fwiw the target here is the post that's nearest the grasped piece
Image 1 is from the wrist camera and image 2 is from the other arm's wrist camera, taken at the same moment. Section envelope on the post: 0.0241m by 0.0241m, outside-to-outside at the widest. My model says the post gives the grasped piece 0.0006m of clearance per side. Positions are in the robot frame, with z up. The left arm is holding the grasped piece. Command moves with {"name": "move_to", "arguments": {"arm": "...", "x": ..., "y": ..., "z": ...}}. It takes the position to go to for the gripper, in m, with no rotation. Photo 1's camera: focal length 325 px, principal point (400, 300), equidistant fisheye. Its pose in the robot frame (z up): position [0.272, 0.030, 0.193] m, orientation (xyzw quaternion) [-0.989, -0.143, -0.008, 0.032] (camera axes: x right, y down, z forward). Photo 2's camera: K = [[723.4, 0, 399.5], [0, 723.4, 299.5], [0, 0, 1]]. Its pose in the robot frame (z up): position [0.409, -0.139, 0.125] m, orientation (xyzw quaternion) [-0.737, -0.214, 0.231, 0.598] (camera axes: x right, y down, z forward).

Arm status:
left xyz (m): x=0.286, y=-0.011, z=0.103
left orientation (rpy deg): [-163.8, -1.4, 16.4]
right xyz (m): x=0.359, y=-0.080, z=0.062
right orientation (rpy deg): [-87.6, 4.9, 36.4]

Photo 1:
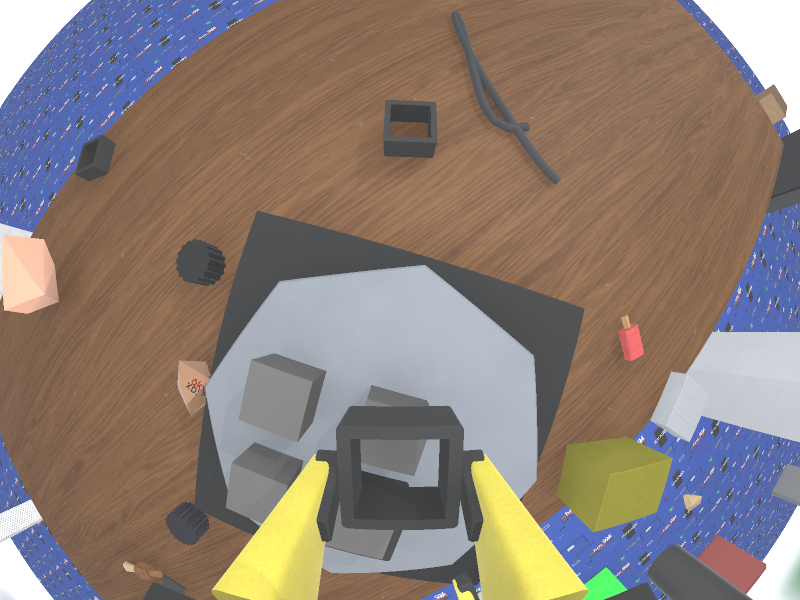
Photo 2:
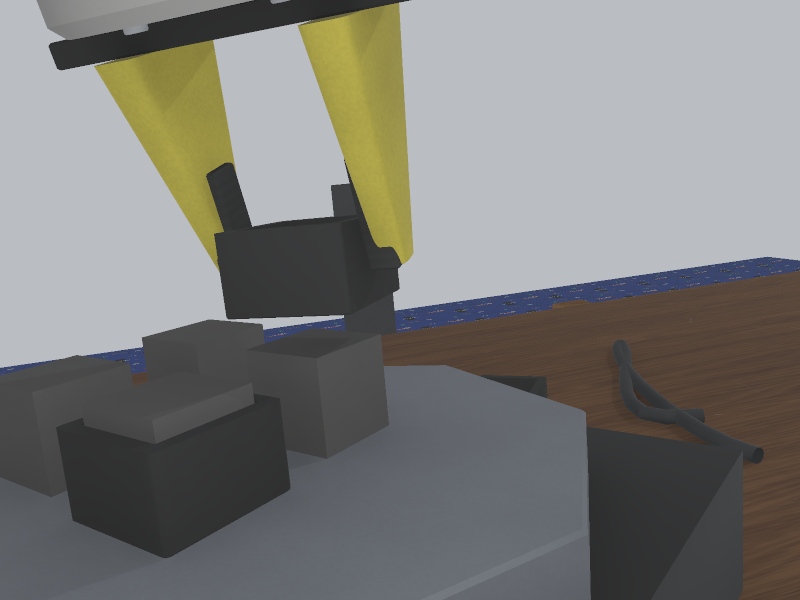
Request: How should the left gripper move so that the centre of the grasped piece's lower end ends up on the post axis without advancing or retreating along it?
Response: {"name": "move_to", "arguments": {"arm": "left", "x": 0.283, "y": -0.011, "z": 0.103}}

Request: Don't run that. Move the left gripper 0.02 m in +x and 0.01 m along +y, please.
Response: {"name": "move_to", "arguments": {"arm": "left", "x": 0.306, "y": -0.001, "z": 0.103}}
